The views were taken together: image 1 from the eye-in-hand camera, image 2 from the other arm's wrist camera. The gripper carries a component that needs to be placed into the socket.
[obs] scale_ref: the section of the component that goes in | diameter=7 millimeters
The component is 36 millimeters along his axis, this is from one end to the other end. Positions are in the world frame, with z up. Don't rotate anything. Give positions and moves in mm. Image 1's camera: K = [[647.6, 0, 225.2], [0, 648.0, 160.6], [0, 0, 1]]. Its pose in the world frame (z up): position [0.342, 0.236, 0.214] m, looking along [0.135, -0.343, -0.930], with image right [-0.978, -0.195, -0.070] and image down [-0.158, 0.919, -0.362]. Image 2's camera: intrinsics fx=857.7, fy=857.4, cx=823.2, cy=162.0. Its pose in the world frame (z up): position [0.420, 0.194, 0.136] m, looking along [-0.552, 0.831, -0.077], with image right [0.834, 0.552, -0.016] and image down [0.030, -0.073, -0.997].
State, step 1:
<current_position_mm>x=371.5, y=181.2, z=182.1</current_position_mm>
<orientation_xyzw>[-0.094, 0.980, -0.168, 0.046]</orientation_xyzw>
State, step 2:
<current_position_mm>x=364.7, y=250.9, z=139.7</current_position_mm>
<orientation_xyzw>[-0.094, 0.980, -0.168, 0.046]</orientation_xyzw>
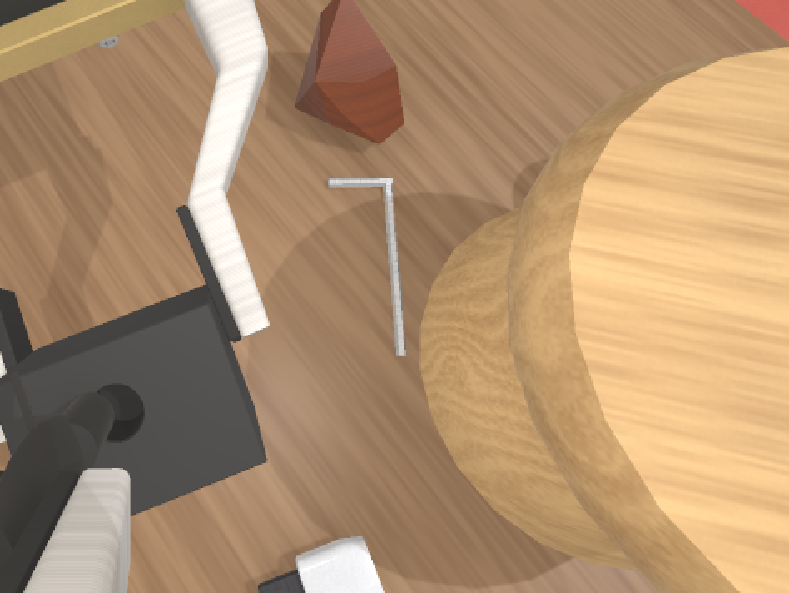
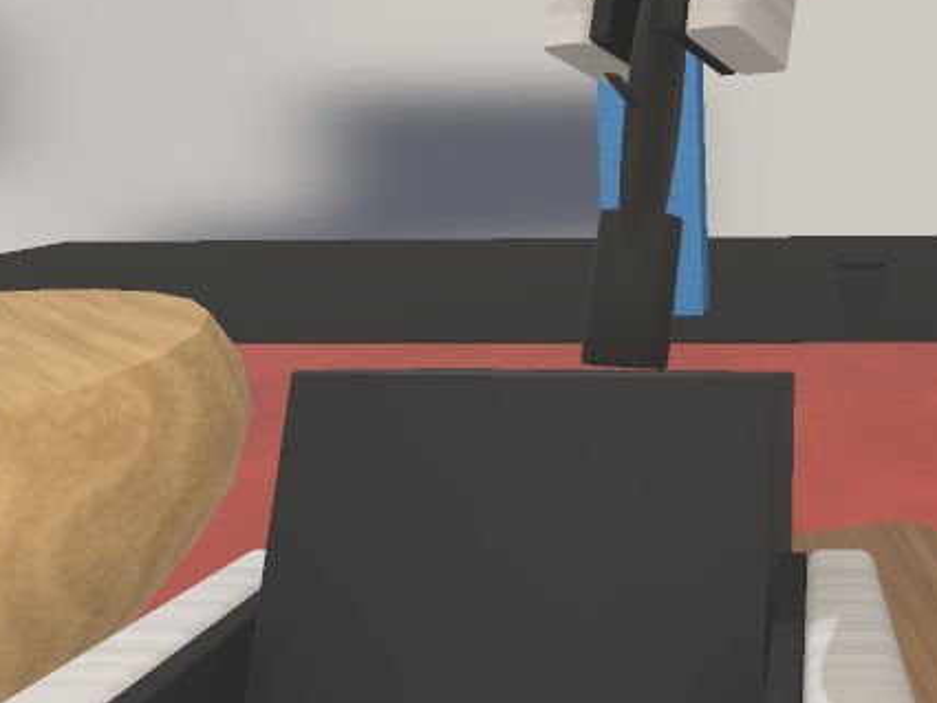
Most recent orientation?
[-0.094, 0.980, -0.168, 0.046]
